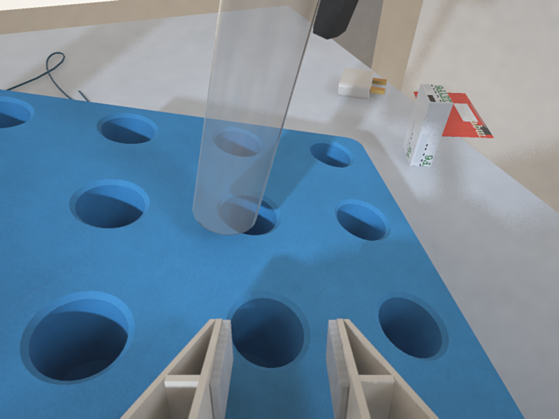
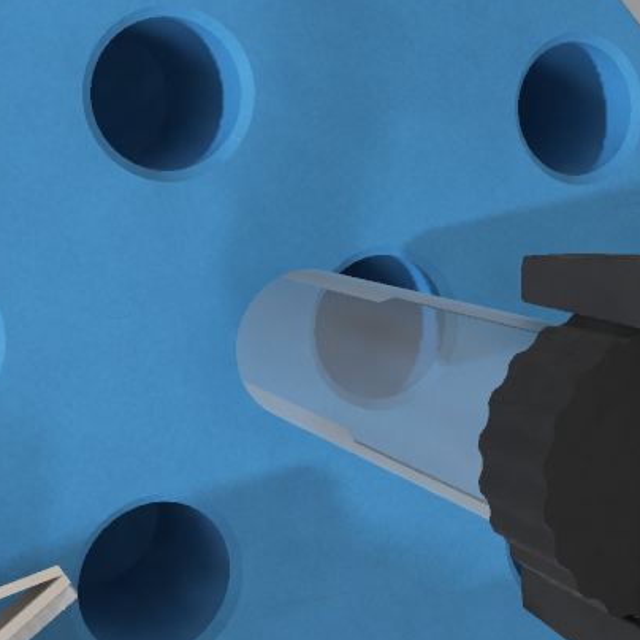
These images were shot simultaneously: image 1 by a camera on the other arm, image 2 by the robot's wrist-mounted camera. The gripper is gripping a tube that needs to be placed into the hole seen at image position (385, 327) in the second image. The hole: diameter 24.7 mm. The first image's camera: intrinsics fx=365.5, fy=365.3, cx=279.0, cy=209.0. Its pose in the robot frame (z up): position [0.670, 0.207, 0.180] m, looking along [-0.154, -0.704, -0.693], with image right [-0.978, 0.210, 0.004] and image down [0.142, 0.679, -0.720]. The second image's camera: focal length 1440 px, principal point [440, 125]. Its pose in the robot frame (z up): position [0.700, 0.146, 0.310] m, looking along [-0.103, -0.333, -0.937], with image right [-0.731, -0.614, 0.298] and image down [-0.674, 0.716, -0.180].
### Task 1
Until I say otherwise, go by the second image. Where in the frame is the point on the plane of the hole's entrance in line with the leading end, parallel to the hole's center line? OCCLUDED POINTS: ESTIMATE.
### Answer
[279, 334]
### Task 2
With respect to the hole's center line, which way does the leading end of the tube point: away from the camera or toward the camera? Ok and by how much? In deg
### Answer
0°
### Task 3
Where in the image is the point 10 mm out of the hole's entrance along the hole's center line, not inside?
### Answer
[411, 335]
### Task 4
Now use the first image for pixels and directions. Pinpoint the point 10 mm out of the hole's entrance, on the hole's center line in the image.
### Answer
[254, 193]
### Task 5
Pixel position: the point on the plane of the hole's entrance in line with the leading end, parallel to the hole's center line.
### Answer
[220, 233]
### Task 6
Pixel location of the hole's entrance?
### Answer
[249, 211]
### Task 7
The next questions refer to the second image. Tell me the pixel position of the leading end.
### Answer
[305, 343]
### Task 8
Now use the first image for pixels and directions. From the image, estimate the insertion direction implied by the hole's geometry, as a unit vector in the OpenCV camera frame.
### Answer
[-0.25, 0.73, 0.64]
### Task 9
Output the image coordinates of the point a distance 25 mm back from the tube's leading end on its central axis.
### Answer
[236, 158]
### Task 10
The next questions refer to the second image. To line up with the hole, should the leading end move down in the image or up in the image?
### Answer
up
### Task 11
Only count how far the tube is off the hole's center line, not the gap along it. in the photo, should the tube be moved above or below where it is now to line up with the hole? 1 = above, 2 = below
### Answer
1
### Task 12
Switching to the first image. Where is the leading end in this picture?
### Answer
[224, 213]
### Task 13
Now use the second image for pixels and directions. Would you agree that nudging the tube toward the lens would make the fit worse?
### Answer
Yes
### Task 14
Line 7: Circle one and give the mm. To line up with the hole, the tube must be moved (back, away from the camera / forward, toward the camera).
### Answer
Back, away from the camera, 18 mm
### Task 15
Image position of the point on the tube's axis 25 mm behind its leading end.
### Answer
[372, 367]
